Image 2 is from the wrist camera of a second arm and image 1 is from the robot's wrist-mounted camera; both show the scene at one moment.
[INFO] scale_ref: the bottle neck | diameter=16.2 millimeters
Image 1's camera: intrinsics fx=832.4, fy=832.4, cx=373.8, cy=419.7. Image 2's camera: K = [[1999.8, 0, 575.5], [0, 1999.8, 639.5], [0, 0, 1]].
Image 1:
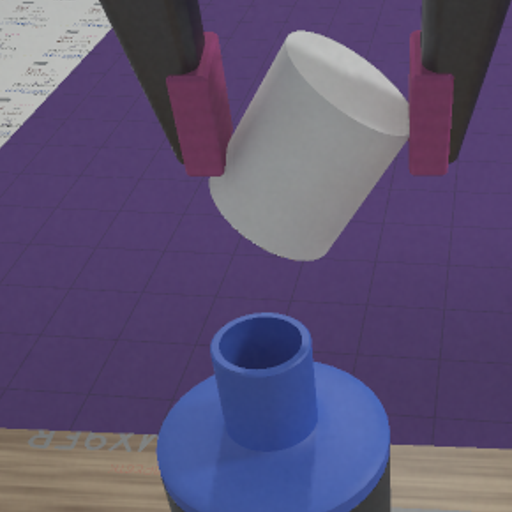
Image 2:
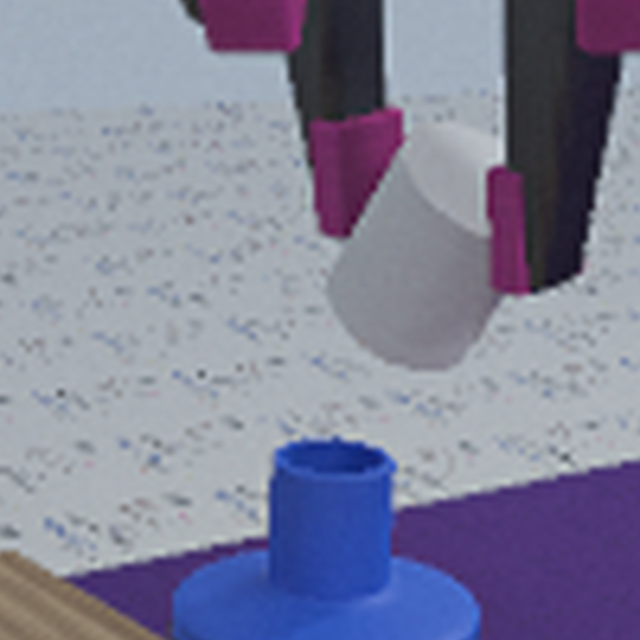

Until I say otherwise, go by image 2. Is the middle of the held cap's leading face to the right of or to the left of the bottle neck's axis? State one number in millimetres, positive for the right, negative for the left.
7.4

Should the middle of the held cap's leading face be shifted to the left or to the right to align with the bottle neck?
left

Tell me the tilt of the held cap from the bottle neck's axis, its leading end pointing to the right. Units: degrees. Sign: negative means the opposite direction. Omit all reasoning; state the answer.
-22

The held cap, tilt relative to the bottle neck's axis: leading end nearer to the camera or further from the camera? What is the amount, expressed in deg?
further, 26°

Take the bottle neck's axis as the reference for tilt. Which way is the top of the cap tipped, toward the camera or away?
toward

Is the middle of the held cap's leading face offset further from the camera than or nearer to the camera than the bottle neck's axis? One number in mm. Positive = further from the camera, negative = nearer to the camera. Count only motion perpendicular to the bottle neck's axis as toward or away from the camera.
3.1

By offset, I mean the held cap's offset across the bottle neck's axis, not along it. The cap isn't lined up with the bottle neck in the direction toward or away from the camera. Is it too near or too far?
Too far

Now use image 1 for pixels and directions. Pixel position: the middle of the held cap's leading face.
[271, 212]

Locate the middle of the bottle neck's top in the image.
[260, 342]

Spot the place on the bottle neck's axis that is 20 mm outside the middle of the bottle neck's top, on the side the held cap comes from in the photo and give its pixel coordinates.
[245, 233]

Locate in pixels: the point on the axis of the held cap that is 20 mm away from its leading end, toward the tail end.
[339, 103]

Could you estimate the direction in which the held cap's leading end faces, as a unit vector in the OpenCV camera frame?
[-0.54, 0.59, 0.60]

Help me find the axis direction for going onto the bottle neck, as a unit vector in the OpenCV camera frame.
[0.02, 0.71, 0.70]

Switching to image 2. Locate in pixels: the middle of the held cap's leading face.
[398, 313]

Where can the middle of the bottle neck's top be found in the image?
[333, 457]

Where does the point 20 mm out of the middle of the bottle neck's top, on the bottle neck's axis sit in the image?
[340, 307]

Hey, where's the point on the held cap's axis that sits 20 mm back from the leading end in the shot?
[467, 201]

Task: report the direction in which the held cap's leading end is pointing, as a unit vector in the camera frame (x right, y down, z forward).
[-0.48, 0.58, 0.66]

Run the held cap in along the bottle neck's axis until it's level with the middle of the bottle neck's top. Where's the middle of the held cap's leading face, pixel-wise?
[390, 453]

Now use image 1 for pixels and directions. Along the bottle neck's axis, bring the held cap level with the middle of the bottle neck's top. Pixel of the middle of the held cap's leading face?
[282, 313]

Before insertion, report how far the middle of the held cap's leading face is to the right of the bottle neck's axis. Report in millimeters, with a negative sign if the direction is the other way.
4.1

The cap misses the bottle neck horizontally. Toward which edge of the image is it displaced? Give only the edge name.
right
